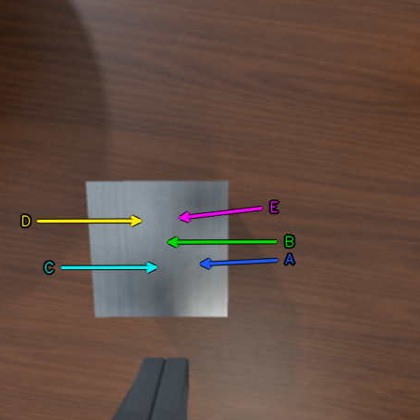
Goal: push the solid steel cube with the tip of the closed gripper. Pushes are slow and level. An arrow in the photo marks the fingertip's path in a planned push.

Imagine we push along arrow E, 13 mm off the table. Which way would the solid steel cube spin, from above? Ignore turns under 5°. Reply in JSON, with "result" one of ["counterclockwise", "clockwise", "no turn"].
{"result": "counterclockwise"}

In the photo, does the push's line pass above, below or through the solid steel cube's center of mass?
Above it

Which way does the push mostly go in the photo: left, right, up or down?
left

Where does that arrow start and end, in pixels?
From [261, 208] to [180, 217]
